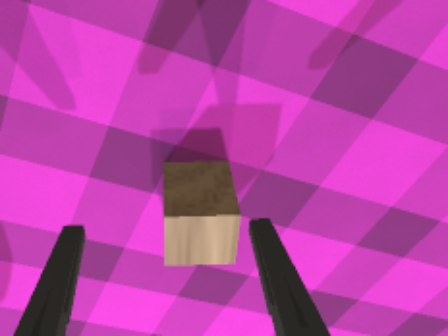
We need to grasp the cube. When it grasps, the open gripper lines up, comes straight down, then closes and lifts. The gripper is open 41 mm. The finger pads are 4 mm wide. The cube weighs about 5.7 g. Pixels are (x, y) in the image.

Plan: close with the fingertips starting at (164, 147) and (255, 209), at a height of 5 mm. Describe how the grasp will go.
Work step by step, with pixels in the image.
Way in: clear.
The fingers overlap it by 17 mm from their tips.
They meet a corner or a slope.
That's too steep for friction to hold.
Answer: It slips out as the fingers close.
